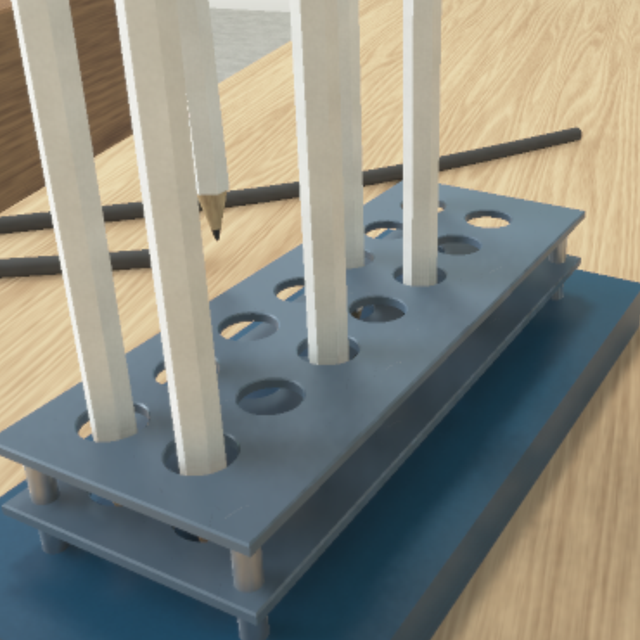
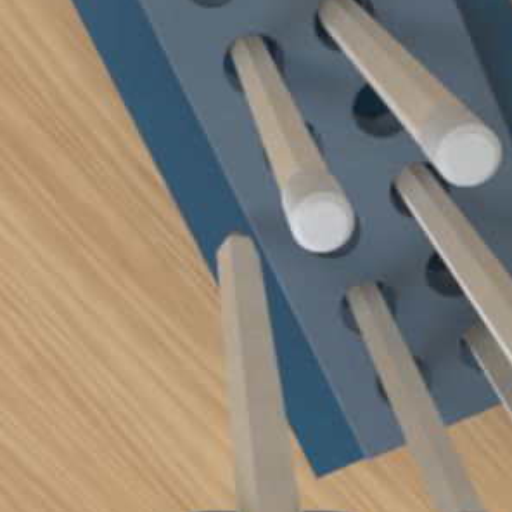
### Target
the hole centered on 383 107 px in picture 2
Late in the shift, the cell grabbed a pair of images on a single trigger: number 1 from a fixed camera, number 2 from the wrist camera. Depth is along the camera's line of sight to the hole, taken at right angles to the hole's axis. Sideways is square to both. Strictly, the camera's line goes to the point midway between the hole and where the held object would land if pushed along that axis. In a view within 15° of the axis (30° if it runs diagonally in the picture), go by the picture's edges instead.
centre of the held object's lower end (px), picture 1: (217, 240)
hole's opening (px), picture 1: (377, 308)
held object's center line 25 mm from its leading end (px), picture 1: (204, 134)
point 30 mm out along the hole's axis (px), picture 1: (375, 182)
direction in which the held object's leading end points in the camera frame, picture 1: [0.01, 0.90, 0.44]
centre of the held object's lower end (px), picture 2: (235, 231)
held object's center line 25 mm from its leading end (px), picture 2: (240, 278)
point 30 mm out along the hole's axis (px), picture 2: (415, 148)
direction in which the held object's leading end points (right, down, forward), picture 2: [0.03, -0.32, 0.95]
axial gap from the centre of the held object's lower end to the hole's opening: 11 mm
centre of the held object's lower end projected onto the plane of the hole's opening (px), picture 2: (230, 212)
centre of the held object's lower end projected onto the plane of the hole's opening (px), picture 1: (221, 284)

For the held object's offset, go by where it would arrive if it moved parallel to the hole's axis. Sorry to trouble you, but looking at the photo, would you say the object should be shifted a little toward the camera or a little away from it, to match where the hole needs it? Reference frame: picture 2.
toward

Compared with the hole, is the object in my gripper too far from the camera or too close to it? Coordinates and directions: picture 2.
It's too far from the camera.

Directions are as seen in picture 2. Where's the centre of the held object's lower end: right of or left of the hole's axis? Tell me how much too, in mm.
39 mm left

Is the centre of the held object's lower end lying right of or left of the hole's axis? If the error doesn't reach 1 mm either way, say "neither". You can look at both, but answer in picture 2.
left

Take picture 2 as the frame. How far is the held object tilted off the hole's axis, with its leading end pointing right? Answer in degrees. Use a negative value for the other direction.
2

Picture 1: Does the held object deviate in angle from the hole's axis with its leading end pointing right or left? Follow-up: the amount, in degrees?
1° right

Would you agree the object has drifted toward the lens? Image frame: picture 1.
No

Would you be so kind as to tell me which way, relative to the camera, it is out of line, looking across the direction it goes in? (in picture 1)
Away from the camera
